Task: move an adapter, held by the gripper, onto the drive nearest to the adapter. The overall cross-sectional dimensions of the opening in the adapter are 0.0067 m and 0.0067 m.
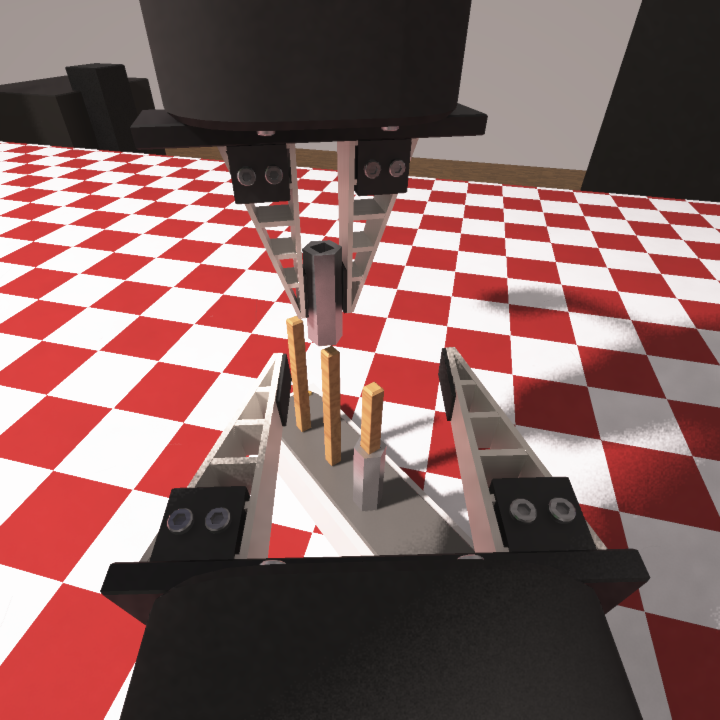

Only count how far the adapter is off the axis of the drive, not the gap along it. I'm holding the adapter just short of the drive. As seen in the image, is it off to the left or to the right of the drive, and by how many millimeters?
To the left, 1.8 mm
